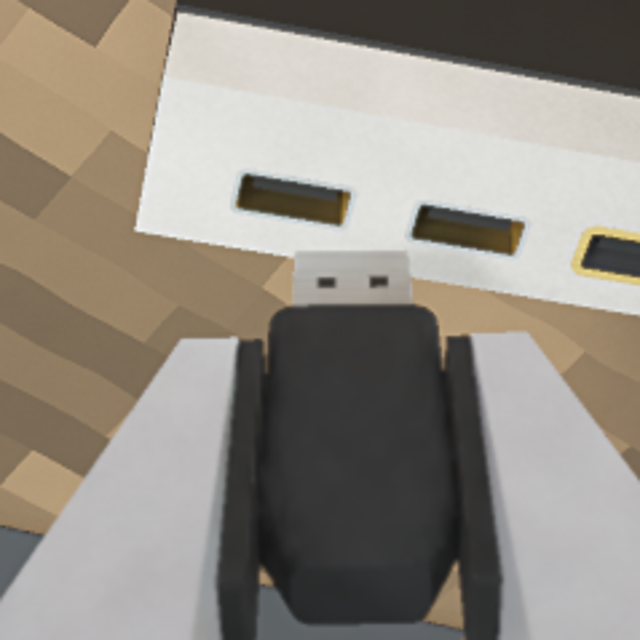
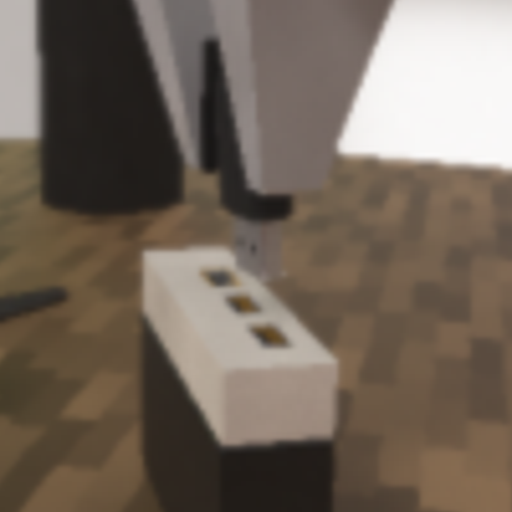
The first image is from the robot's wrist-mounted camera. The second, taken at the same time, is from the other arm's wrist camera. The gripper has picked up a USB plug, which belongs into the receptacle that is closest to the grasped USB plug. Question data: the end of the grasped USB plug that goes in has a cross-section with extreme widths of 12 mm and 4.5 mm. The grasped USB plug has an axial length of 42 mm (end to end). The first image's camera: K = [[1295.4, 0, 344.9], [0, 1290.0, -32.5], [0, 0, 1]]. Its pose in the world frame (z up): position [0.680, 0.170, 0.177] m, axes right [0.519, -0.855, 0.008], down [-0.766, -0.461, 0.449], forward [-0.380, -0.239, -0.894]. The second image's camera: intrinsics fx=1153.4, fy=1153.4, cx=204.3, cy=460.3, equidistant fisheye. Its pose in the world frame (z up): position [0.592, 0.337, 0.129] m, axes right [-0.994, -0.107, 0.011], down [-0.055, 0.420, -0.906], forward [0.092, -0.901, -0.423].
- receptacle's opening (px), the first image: [293, 199]
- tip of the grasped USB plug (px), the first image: [351, 266]
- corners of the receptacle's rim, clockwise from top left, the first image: [242, 172], [352, 191], [342, 226], [234, 208]
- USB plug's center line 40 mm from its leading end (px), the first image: [360, 575]
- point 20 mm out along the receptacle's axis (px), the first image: [287, 321]
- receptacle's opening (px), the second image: [269, 335]
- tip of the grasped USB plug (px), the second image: [258, 272]
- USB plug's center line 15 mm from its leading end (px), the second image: [255, 197]
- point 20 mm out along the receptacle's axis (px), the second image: [272, 234]
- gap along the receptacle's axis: 10.8 mm
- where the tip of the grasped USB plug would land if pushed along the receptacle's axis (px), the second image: [257, 325]
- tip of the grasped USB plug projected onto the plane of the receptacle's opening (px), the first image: [350, 204]
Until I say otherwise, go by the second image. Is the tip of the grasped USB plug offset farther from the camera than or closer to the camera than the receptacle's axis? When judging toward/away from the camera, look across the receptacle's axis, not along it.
farther
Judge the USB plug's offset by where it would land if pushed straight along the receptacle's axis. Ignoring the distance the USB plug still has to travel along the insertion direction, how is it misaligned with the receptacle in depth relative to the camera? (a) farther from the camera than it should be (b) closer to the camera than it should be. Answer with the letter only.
a
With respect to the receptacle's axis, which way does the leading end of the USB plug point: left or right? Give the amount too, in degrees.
right, 3.5°
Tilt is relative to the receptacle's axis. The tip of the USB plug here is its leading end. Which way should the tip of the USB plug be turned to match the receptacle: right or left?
Left
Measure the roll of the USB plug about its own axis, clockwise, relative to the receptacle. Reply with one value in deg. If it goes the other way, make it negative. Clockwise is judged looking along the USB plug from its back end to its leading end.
-12.5
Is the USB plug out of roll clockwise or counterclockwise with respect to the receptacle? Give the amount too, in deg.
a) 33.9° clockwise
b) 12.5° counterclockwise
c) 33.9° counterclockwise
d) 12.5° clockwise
b
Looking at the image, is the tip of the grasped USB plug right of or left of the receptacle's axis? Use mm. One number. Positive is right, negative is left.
-2.5
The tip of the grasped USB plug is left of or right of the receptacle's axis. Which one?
left
